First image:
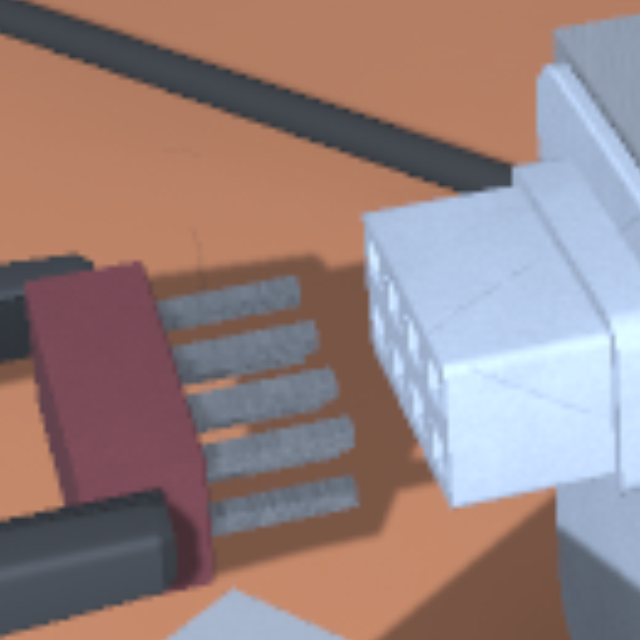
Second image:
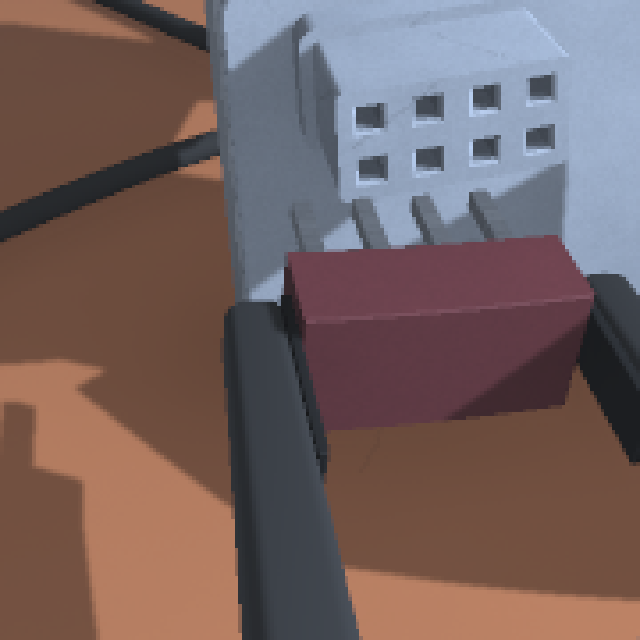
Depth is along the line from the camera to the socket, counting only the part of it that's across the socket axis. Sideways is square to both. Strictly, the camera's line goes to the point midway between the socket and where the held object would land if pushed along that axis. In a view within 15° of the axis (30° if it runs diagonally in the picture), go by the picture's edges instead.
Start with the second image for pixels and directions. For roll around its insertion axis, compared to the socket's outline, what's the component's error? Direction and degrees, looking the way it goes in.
Clockwise 8°
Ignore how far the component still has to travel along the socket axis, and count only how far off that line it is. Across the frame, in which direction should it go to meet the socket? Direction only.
right
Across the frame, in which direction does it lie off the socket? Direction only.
left
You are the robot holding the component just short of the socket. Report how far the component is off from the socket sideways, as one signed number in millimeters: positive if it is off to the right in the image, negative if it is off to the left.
-14.1 mm
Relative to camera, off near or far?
Far
